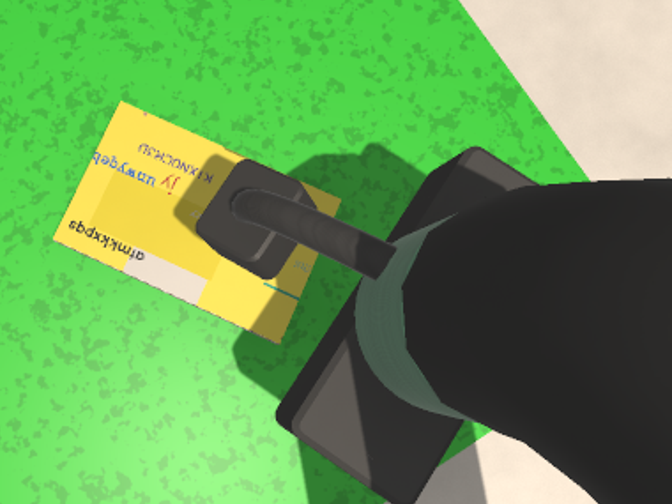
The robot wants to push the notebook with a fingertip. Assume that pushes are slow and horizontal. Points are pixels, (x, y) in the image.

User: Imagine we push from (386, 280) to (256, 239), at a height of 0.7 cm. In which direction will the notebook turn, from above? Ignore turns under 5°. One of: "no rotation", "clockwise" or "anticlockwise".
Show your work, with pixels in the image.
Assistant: In the image, it goes mostly left.
The center of mass is at (197, 220).
The push's line passes through the center of mass.
Pushing left, through the center of mass, slides it with almost no turn.
Answer: no rotation
